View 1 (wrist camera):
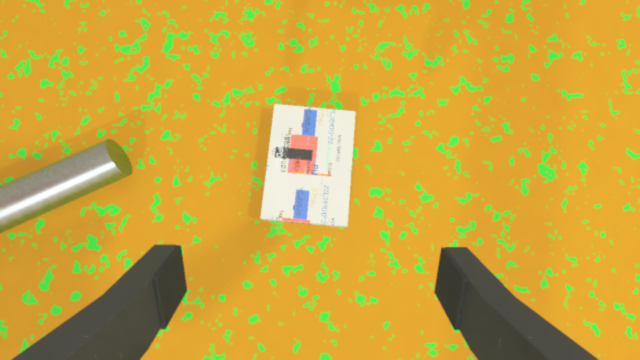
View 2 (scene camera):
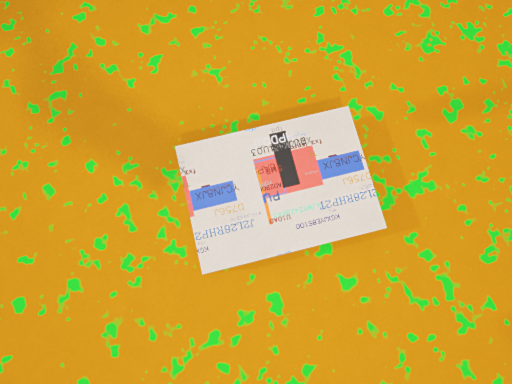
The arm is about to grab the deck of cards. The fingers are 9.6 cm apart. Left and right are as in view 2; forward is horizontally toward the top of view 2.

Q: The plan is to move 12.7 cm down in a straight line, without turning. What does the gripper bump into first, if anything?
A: The table
